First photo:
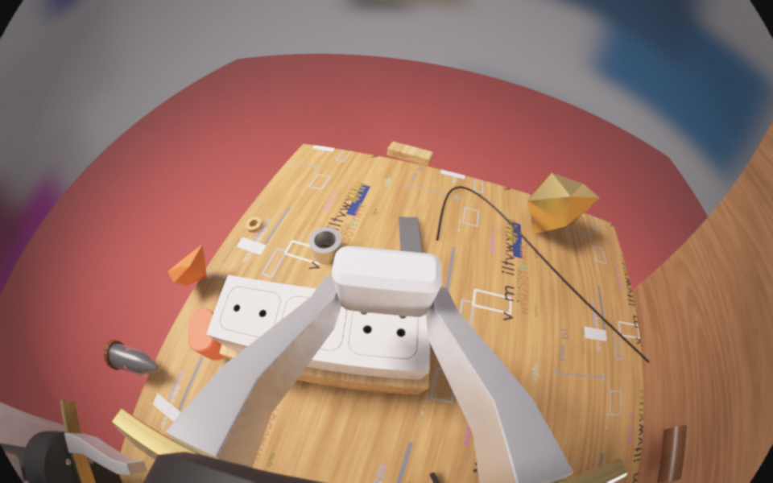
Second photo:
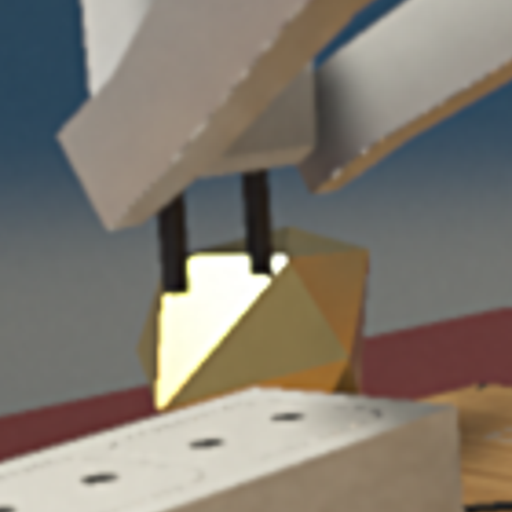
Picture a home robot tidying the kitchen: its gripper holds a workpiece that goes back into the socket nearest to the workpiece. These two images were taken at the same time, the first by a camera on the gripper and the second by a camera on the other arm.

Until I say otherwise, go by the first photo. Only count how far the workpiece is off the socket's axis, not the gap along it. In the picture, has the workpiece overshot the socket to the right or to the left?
It has overshot to the left.

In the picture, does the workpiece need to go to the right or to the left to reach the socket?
It needs to go to the right.

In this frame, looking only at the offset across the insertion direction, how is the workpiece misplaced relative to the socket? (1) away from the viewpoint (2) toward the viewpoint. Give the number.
1

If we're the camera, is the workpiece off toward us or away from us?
away from us

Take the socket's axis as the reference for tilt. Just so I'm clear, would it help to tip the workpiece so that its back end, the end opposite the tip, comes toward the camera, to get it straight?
No

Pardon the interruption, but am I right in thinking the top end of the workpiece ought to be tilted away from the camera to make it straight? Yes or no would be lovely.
Yes

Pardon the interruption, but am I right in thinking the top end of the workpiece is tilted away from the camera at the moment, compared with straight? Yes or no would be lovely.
No
